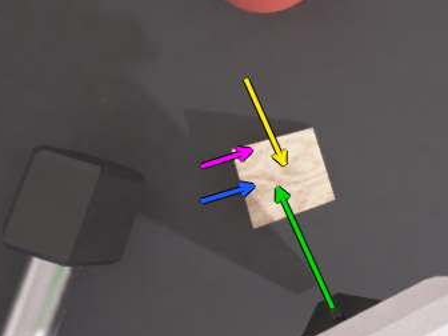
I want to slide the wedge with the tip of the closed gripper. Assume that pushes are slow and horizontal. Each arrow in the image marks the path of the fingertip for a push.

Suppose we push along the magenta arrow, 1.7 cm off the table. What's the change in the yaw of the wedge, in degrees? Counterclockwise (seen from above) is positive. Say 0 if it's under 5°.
-23
